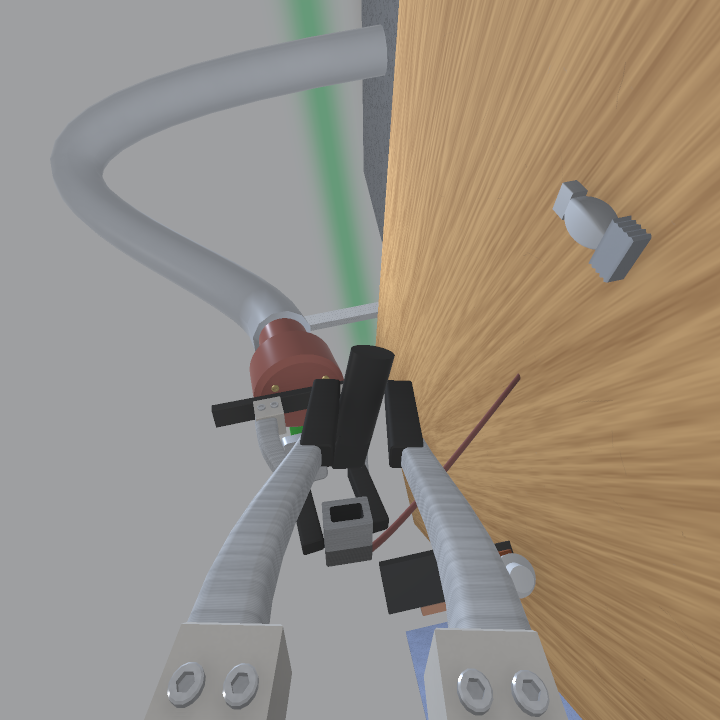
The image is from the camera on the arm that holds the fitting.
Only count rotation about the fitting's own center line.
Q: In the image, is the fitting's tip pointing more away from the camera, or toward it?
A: Away
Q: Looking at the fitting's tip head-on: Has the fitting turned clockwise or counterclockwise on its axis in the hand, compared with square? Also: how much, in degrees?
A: Clockwise, 17.8 degrees
